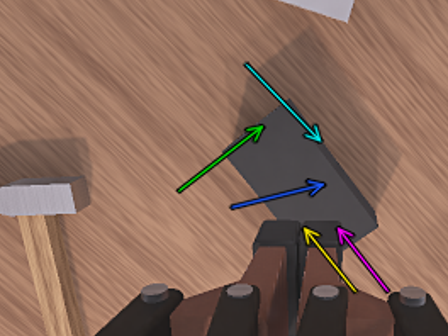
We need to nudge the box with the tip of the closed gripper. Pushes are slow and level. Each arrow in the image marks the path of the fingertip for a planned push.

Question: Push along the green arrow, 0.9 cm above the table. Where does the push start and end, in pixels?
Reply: From (179, 190) to (261, 127)

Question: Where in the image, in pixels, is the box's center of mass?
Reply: (303, 183)

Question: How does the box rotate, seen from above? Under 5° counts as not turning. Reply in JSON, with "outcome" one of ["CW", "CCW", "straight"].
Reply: {"outcome": "CW"}
